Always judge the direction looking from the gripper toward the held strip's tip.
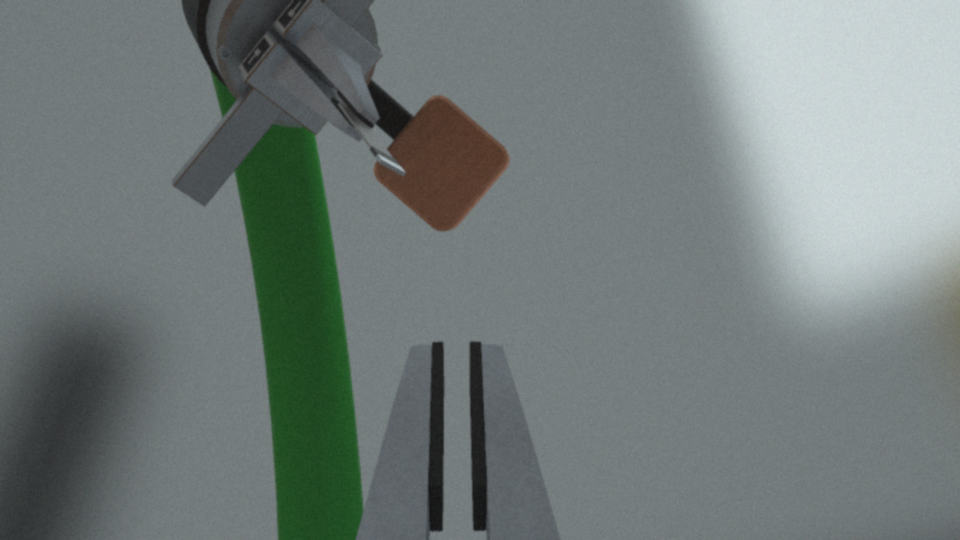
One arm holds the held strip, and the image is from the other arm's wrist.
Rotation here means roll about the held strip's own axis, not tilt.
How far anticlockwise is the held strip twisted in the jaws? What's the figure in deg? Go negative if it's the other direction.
-8
